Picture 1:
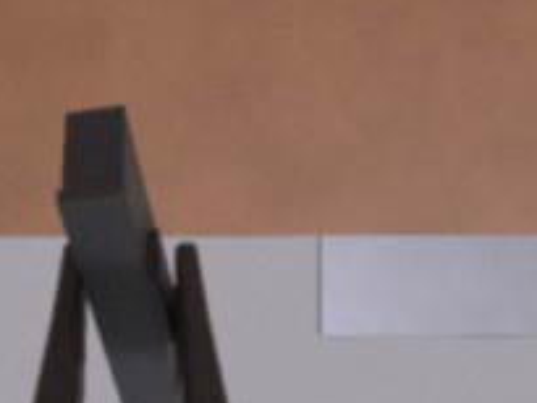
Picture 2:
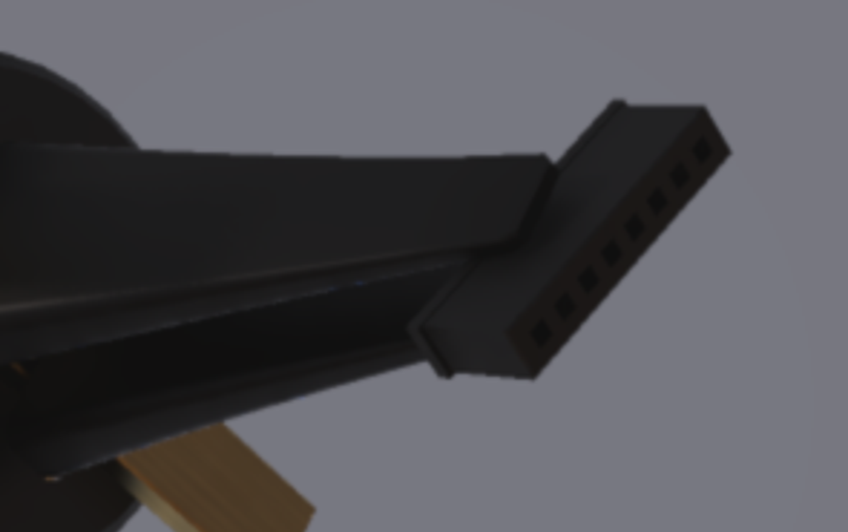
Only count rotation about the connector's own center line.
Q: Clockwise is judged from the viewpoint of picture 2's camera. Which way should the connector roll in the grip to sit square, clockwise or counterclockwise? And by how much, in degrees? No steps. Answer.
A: 11° counterclockwise
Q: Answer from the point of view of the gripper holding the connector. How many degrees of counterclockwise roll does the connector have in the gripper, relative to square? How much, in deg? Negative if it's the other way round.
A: 11
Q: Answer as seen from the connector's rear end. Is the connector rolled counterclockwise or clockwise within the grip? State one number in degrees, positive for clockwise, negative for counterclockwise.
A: -11
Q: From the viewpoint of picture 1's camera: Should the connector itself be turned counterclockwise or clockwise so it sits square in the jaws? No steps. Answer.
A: clockwise
